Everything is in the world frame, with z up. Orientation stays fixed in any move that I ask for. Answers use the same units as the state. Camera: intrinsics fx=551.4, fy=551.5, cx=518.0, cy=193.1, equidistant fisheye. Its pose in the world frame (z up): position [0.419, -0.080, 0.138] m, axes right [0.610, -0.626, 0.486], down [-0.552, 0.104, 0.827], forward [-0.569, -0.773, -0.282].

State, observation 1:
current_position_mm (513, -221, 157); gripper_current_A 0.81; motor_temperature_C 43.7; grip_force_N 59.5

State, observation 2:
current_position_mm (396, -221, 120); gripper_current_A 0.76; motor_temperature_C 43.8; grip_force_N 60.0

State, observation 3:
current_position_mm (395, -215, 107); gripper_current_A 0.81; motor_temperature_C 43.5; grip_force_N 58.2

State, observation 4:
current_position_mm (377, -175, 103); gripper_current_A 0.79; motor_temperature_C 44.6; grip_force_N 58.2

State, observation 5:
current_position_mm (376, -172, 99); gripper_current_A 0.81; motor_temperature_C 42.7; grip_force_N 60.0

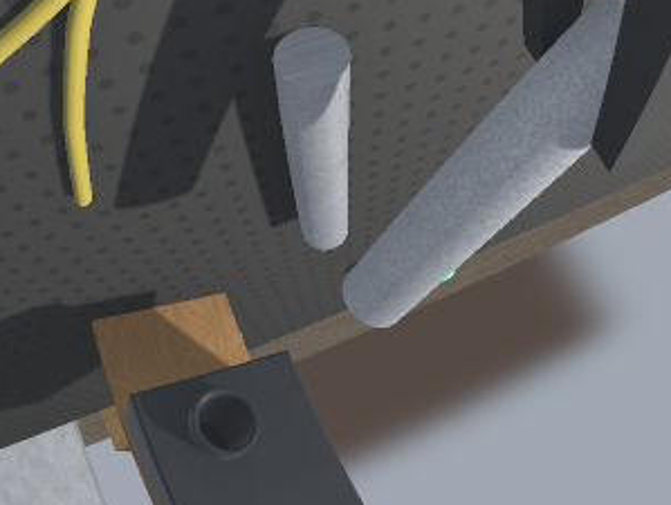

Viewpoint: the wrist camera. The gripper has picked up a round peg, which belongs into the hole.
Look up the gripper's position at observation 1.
(513, -221, 157)
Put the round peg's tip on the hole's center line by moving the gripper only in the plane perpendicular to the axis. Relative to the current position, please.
(0, 36, 10)
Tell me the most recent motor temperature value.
42.7 C
